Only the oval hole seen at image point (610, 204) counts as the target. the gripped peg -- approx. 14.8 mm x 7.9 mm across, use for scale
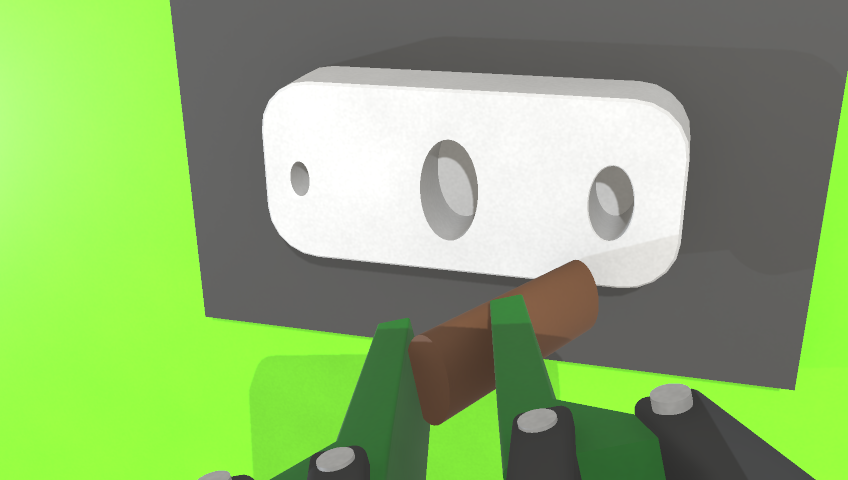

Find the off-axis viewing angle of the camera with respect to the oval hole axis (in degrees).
20.5
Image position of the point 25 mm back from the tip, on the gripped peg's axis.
(519, 329)
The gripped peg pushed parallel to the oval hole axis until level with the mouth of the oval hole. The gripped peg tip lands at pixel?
(581, 289)
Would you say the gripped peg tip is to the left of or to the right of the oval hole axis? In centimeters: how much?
0.13 cm left
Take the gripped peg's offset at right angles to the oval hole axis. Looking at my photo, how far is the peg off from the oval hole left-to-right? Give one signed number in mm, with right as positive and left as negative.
-1.3 mm
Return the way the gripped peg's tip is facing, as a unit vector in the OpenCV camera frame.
[0.57, -0.20, 0.79]
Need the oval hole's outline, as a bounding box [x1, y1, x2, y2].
[588, 166, 633, 241]
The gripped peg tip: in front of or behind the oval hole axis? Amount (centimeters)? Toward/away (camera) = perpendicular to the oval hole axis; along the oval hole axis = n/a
1.94 cm behind
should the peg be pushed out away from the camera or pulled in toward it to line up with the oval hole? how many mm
pulled in toward the camera, 19.4 mm
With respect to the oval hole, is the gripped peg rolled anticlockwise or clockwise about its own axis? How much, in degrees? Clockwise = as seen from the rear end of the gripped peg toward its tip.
13.7° anticlockwise
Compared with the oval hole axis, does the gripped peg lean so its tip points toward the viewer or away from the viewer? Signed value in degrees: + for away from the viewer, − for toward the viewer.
4.2
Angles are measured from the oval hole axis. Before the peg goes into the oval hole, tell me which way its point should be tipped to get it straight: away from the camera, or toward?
Toward
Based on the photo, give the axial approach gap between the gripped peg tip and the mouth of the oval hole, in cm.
0.30
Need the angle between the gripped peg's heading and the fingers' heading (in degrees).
32.6
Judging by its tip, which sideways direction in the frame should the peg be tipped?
Left
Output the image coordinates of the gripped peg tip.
(580, 295)
